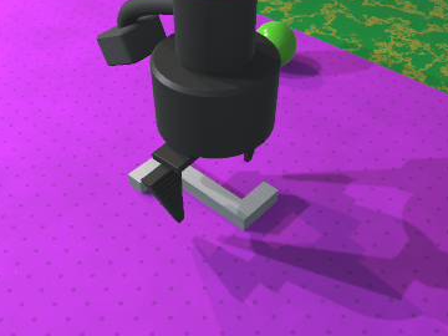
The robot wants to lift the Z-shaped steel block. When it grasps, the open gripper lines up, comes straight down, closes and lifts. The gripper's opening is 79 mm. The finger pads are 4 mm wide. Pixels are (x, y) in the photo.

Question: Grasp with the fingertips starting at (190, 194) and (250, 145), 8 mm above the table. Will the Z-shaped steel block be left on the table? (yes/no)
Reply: no
